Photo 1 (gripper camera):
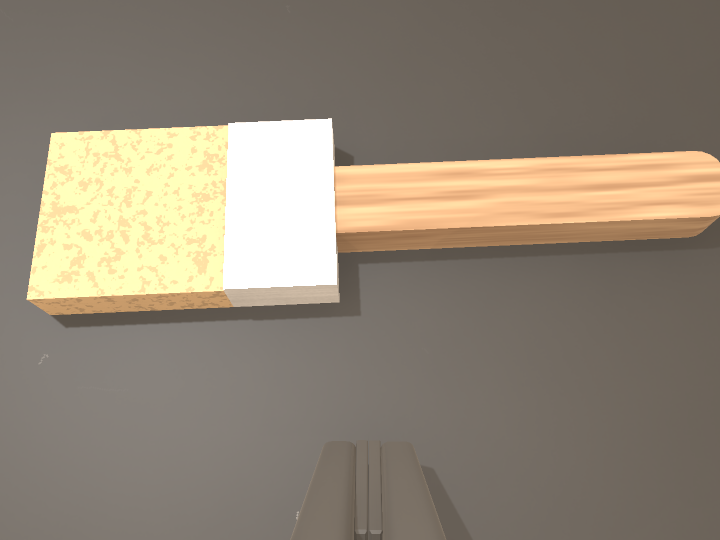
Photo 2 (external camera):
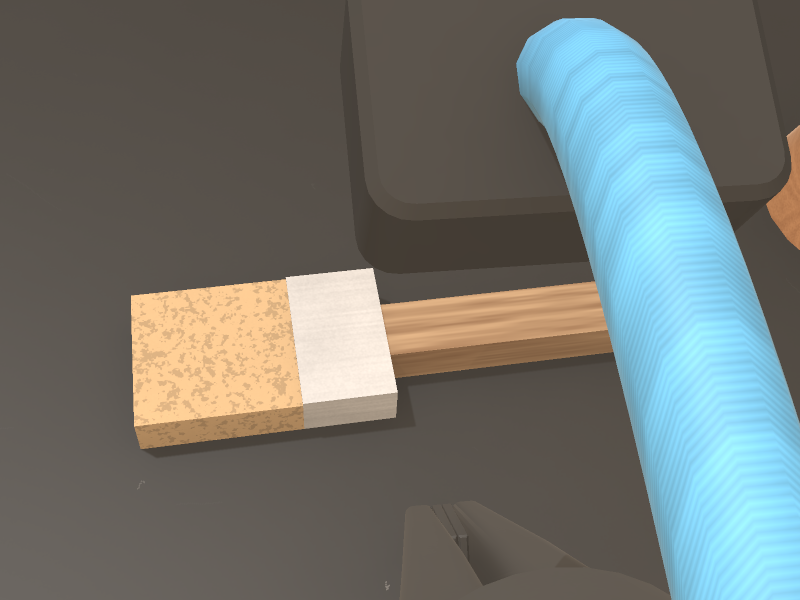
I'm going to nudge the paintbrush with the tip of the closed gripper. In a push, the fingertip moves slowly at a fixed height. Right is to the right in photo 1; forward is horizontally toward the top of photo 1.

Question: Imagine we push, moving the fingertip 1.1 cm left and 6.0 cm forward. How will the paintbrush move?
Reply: It slides along with almost no turn.
